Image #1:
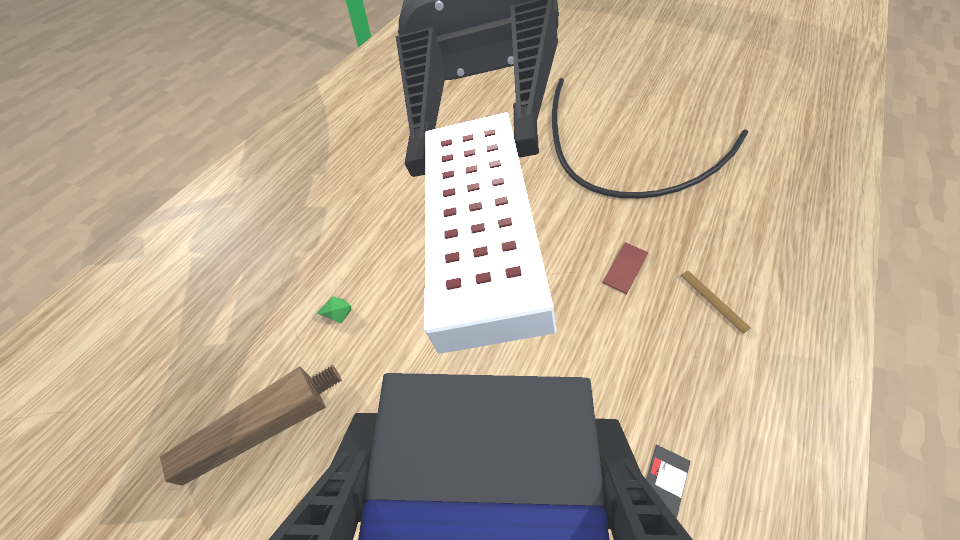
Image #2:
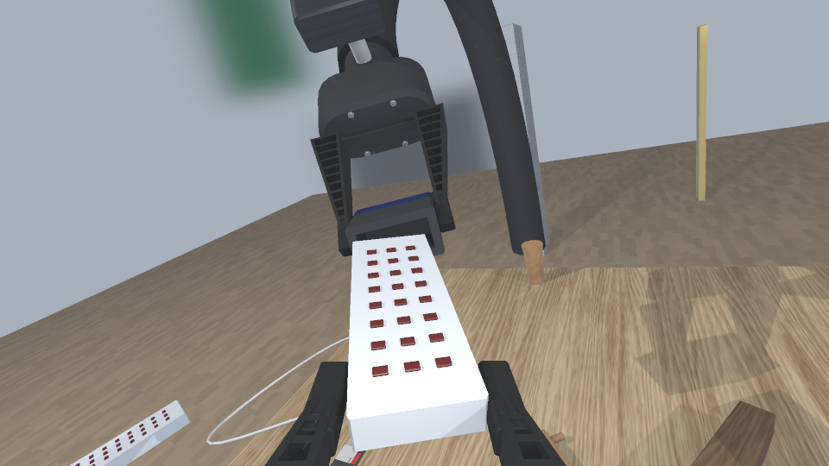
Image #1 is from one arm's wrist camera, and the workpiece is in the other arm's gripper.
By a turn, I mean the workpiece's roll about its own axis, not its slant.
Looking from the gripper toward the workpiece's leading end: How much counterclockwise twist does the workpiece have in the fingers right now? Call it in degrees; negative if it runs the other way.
+3

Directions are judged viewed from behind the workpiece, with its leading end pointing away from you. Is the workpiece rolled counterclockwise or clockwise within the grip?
counterclockwise

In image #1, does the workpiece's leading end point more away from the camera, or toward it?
toward

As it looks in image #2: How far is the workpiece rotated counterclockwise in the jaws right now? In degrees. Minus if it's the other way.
+3
